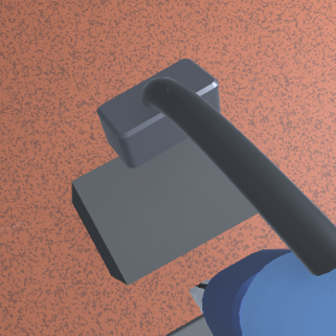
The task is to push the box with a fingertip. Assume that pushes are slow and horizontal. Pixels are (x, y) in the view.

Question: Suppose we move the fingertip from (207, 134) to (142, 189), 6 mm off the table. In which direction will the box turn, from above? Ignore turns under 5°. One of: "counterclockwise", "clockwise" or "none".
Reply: counterclockwise
